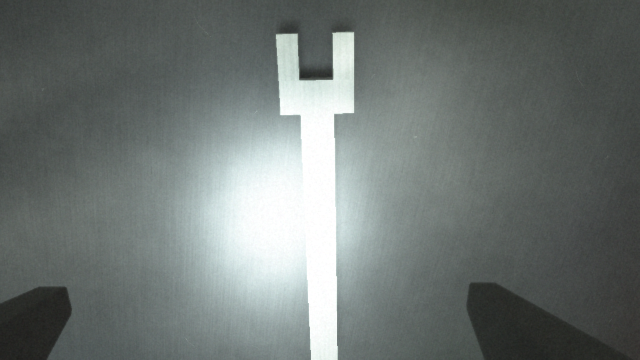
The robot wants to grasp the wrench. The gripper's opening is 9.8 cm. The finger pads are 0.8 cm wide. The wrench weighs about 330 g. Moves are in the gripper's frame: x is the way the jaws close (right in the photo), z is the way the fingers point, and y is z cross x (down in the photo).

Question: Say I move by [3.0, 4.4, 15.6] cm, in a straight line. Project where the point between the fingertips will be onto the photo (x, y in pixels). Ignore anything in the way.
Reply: [342, 202]

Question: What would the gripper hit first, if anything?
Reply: The table

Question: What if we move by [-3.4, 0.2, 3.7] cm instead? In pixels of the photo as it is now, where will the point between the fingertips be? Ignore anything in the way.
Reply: [176, 233]

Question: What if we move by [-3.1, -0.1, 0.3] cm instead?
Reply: [148, 287]

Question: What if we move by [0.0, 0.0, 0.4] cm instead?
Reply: [271, 287]

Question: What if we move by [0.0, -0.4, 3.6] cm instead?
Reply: [279, 218]
